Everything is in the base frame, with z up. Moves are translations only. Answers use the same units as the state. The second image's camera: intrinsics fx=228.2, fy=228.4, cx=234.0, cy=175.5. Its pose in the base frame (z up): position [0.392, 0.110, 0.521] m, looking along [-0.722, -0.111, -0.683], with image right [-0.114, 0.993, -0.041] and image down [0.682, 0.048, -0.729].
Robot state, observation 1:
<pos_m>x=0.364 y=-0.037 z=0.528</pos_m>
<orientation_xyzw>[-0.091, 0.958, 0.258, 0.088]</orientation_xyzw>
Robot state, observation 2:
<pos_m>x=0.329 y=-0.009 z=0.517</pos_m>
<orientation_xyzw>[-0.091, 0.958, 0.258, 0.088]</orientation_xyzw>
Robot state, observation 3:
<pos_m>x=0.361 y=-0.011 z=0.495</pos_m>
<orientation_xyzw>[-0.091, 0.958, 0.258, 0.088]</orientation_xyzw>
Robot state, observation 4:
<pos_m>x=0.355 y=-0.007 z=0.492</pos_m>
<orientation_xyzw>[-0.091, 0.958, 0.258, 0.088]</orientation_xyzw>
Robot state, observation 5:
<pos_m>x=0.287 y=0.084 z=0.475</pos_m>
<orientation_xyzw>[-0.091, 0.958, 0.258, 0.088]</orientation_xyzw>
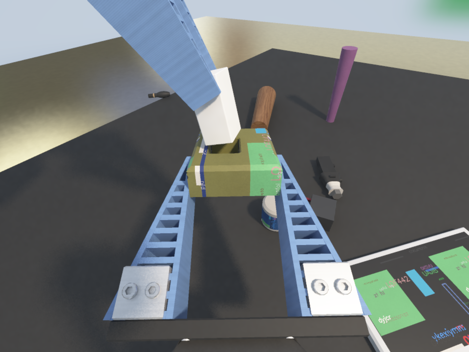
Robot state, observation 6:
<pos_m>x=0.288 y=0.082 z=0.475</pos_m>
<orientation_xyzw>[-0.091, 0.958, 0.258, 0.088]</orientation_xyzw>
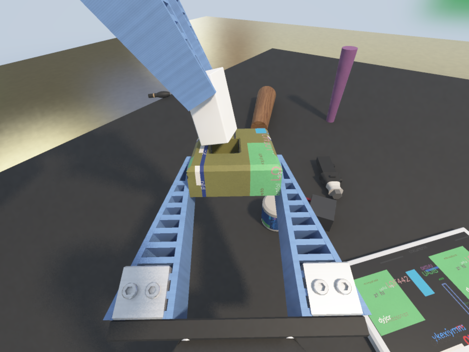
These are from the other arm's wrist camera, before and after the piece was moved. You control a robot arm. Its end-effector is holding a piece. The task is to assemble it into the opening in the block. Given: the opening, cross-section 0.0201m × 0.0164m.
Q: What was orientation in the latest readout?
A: [-0.091, 0.958, 0.258, 0.088]
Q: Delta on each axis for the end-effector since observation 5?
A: x=0.001 y=-0.002 z=0.000
